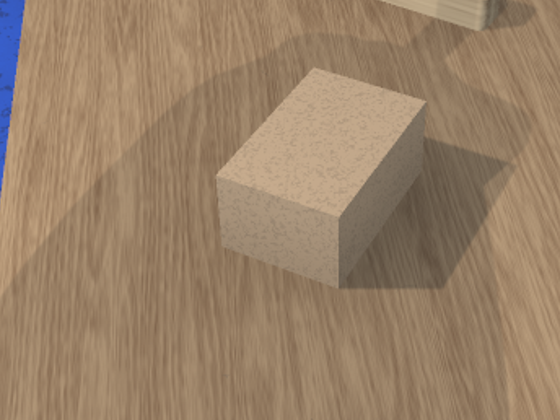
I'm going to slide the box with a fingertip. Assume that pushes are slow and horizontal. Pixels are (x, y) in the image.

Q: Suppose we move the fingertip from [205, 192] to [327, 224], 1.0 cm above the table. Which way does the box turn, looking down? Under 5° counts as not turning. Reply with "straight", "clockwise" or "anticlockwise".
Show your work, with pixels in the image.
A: In the image, it goes mostly right.
The center of mass is at [325, 172]. Projected to the push's height, it's at [325, 189].
The push's line passes below the center of mass.
Pushing right, below the center of mass, turns it counterclockwise.
Answer: anticlockwise
